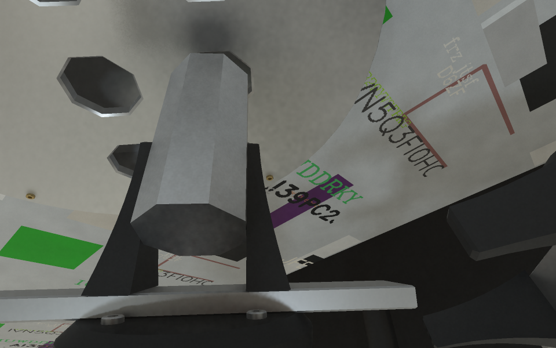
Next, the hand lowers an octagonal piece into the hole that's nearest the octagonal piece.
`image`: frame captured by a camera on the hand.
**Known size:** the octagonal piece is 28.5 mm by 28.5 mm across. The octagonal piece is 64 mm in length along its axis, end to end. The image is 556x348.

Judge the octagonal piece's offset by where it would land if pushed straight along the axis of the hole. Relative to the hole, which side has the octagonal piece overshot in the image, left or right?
Left

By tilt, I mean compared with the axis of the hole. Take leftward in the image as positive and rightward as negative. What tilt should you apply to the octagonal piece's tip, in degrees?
3°

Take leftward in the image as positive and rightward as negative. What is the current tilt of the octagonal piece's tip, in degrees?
-3°

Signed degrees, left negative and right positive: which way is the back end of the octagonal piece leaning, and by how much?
-3°

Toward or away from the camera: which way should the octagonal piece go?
Away from the camera
